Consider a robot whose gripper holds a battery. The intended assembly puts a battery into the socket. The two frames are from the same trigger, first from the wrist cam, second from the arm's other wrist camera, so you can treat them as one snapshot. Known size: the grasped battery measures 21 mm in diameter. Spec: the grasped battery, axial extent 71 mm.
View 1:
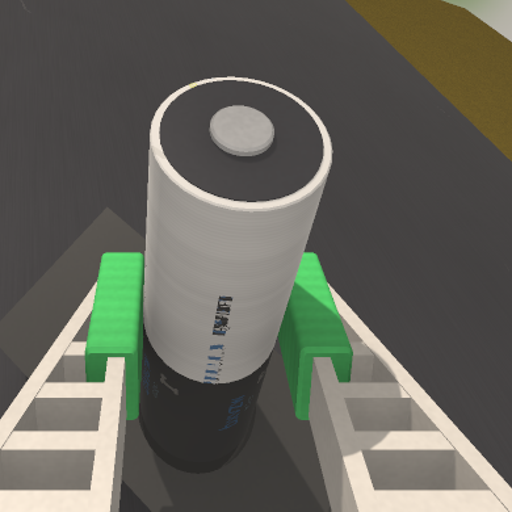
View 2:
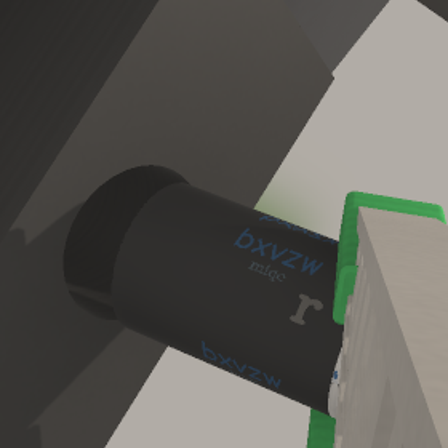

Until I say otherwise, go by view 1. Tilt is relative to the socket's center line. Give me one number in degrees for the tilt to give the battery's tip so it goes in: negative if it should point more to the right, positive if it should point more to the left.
-2.8°

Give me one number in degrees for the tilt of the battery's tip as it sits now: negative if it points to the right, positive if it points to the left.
+2.8°

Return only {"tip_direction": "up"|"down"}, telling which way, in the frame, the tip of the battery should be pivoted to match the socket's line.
{"tip_direction": "up"}

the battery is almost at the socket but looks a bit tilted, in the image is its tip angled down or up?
its tip is angled down.
